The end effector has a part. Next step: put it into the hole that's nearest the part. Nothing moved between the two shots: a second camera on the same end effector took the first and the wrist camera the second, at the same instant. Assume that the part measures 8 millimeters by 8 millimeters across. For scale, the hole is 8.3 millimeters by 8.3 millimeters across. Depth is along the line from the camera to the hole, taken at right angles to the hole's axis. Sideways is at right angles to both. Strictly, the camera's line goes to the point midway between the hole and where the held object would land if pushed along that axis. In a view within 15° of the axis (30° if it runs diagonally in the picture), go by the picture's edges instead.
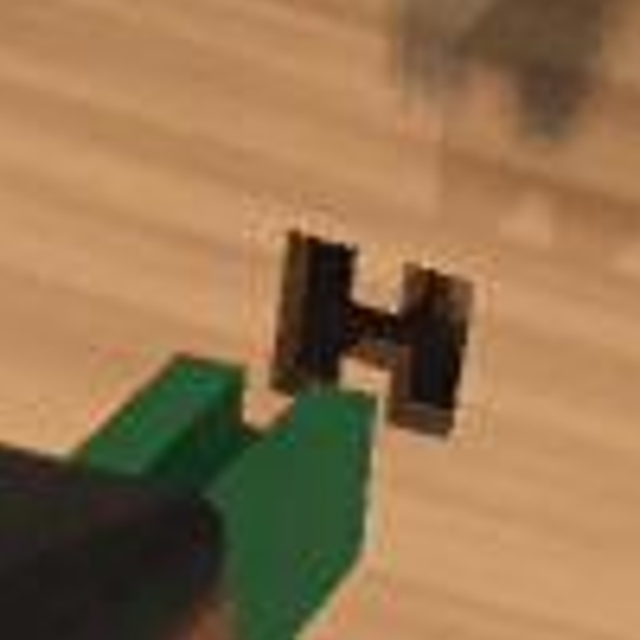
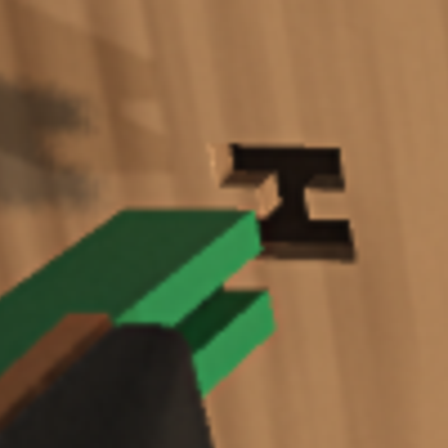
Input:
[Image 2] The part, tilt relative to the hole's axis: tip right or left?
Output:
Right

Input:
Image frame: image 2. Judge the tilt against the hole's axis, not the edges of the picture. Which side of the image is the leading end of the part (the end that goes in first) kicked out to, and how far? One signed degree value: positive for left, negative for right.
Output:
-3.2°

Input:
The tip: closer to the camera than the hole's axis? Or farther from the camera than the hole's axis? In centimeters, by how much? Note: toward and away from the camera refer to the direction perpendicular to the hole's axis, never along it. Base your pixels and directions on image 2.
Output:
Closer, 0.08 cm

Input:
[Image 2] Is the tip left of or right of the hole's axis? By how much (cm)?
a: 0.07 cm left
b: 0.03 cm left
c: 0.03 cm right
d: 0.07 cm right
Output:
a
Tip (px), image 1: [276, 450]
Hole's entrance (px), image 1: [370, 336]
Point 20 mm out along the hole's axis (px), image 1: [151, 532]
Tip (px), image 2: [204, 266]
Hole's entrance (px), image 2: [283, 204]
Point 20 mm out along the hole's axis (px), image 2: [141, 347]
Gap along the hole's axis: 1.15 cm
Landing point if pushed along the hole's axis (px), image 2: [281, 189]
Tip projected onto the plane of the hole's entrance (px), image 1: [393, 344]
